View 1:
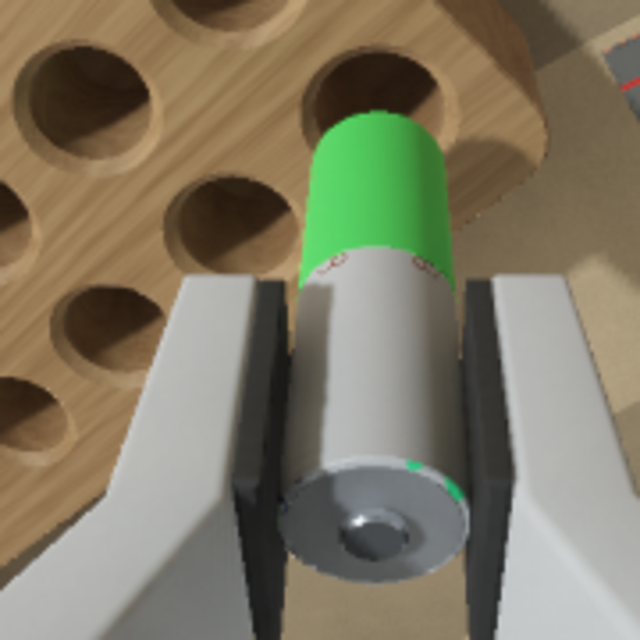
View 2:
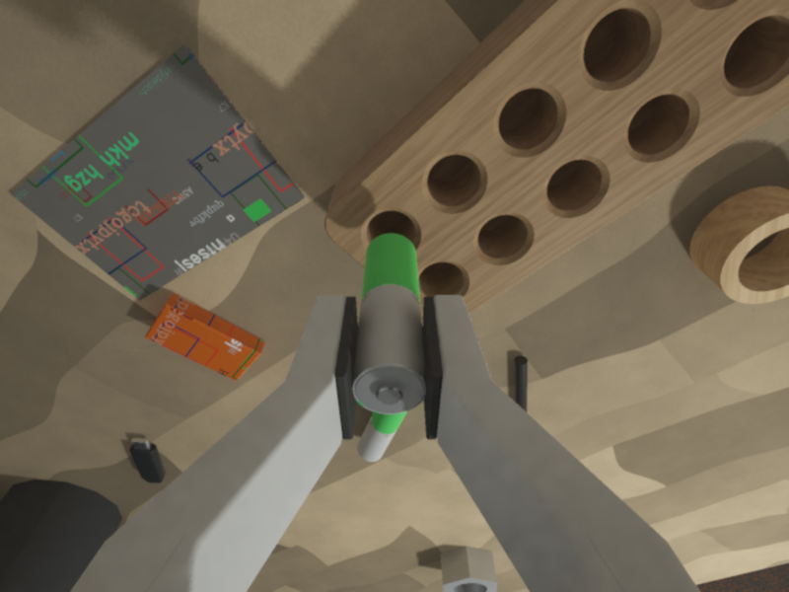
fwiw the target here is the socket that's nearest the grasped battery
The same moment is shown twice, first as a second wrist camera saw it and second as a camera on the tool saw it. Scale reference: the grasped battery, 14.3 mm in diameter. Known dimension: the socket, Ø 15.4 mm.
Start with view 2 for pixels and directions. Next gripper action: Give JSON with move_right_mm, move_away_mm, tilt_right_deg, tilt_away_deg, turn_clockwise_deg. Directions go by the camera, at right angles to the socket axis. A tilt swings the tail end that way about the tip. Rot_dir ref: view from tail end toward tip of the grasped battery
{"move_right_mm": -0.1, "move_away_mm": 0.1, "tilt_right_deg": 0, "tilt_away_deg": 0, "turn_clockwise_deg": 0}
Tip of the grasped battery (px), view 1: (378, 169)
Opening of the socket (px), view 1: (379, 117)
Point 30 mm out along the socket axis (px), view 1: (377, 270)
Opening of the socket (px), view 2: (391, 236)
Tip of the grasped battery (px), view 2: (391, 255)
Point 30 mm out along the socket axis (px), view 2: (390, 293)
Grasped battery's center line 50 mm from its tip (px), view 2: (389, 391)
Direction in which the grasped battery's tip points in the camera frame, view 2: [0.00, -0.60, 0.80]
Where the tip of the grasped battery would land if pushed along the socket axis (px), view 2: (391, 235)
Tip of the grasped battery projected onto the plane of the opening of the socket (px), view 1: (379, 118)
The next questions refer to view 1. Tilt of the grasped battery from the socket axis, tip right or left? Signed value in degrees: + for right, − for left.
-0.1
